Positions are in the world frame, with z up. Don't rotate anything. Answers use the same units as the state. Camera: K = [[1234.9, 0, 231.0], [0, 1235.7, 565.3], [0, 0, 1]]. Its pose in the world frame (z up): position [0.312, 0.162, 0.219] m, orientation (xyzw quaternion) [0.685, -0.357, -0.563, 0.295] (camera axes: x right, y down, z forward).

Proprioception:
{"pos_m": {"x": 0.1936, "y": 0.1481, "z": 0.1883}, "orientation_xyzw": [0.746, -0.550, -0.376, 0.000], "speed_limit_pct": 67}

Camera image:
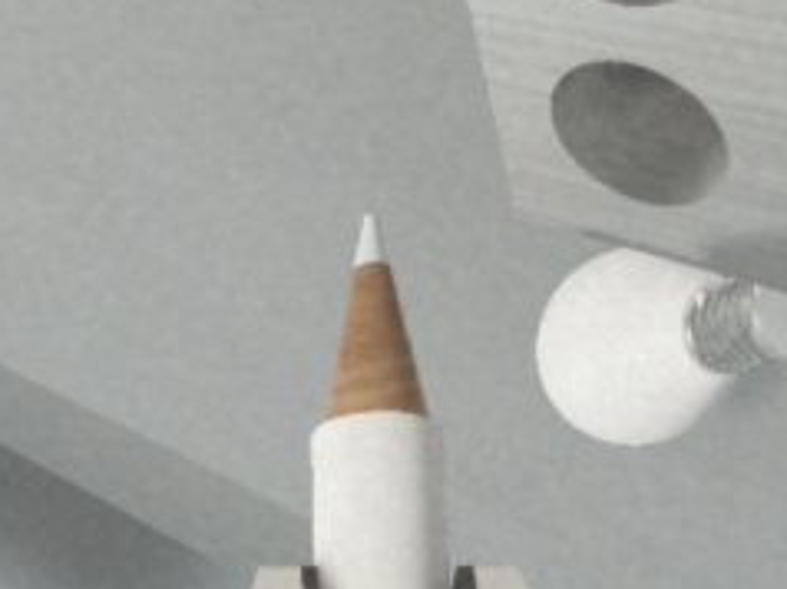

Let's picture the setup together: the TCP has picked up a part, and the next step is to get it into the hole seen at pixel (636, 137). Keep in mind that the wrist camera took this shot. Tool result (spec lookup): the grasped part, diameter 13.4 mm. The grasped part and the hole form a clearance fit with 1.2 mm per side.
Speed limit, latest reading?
67%
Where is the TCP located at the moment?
{"x": 0.1936, "y": 0.1481, "z": 0.1883}
